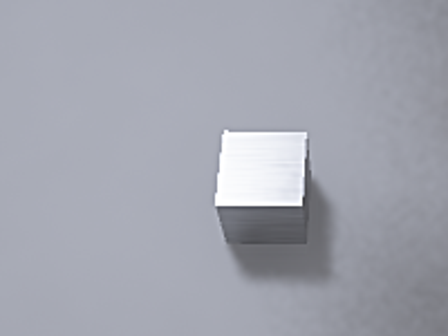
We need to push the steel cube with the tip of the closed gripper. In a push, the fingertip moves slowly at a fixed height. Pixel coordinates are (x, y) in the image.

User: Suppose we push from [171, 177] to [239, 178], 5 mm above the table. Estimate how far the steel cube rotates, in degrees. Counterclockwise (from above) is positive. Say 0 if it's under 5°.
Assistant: -15
